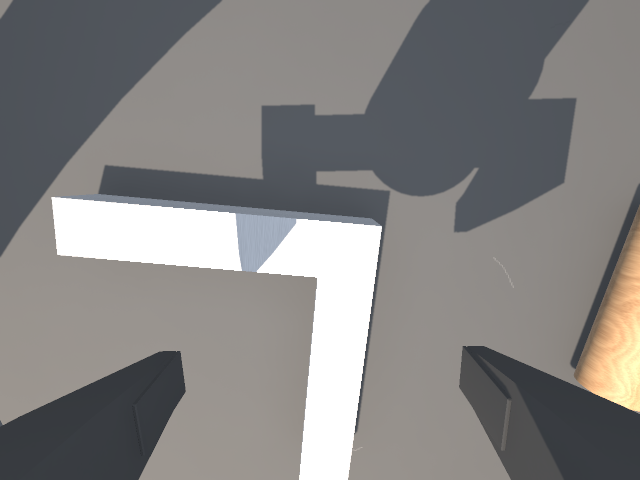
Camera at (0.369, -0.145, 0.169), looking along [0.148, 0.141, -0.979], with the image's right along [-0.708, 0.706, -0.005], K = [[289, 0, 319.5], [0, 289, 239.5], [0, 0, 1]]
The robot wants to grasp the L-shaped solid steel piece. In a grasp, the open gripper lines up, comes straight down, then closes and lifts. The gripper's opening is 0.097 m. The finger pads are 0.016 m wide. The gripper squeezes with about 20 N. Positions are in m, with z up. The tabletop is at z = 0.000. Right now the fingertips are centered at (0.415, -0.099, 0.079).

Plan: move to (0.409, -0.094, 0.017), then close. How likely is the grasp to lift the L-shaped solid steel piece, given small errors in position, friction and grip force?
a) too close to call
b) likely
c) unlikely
a
